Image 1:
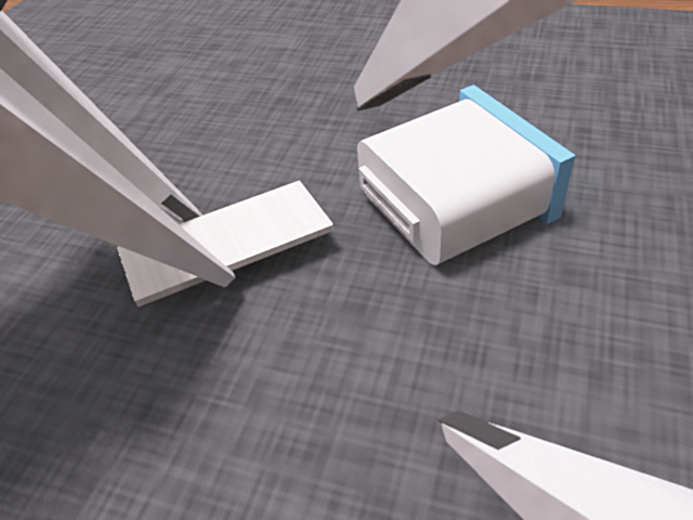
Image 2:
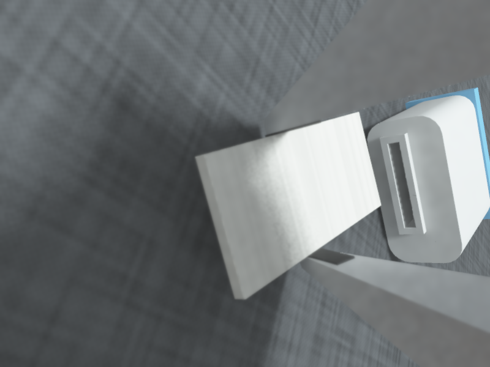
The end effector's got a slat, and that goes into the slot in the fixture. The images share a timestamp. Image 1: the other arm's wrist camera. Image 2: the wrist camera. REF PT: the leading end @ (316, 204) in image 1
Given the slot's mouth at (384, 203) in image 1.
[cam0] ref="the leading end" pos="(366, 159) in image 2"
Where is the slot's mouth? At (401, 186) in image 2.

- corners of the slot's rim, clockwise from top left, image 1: (362, 177), (408, 224), (408, 232), (363, 185)
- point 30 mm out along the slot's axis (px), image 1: (315, 234)
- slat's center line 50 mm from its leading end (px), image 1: (192, 251)
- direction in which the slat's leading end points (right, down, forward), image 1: [0.89, -0.36, 0.26]
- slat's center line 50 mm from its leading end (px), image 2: (283, 198)
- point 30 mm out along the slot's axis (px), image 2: (369, 213)
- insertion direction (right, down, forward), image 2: [0.61, -0.30, 0.74]
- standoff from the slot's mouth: 21 mm
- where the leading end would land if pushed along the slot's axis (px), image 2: (389, 145)
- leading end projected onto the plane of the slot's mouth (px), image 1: (363, 184)
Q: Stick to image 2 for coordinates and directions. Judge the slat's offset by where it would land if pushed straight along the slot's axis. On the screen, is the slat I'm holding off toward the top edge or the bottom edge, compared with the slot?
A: top
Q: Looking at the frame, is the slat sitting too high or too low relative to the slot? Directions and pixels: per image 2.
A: Too high
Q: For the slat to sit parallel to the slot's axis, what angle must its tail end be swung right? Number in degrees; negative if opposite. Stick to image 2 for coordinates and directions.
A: +1
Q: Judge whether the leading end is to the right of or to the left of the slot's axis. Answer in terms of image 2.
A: left
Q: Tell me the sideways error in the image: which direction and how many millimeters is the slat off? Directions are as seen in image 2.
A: Left, 6 mm
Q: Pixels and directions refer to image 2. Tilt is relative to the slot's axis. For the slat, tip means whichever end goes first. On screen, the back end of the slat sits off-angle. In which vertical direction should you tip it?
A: Down
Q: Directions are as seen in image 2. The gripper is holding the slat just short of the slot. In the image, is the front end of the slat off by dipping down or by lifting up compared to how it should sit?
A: down
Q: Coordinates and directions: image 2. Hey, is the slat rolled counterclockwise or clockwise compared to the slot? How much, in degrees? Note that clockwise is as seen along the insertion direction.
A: counterclockwise, 3°
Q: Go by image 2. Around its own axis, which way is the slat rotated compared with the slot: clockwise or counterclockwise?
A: counterclockwise
